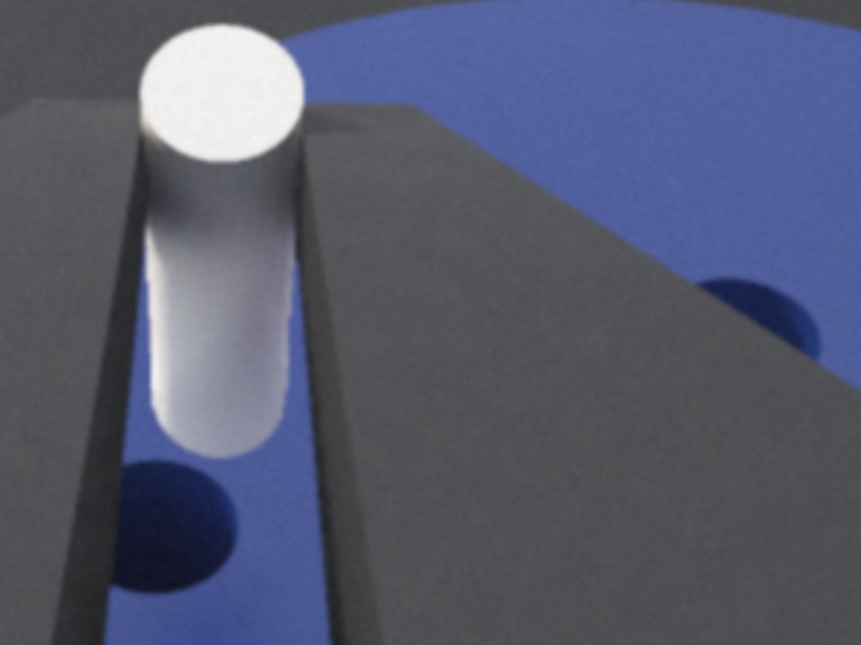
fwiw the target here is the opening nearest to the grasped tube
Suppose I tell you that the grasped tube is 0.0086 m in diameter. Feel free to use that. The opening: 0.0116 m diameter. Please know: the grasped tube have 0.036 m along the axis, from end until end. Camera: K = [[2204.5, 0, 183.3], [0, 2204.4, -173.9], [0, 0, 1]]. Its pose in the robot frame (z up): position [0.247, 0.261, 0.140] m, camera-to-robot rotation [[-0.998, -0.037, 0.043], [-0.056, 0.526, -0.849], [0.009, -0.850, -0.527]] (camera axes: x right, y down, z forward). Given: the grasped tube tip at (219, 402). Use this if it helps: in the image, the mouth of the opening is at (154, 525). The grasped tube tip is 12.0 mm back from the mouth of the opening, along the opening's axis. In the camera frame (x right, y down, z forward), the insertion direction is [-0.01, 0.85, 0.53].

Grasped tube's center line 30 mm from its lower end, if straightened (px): (228, 37)
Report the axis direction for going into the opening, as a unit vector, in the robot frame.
[0.00, 0.00, -1.00]
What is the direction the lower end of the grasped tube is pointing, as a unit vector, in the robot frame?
[0.00, -0.29, -0.96]
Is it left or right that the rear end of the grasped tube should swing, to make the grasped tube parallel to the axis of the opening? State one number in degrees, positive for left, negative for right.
-1
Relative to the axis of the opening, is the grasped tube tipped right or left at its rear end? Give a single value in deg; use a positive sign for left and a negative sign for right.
1
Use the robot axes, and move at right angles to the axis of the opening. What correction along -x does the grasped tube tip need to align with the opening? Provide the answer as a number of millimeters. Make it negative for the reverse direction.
-4.2
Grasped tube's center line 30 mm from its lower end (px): (221, 152)
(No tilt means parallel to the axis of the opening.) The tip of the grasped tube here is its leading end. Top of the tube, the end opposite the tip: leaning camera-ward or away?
Camera-ward
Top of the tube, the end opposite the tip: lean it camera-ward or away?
Away
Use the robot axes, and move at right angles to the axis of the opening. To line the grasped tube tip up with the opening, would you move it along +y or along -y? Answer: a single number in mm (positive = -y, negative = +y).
-0.2
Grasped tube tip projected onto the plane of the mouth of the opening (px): (216, 526)
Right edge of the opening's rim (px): (239, 526)
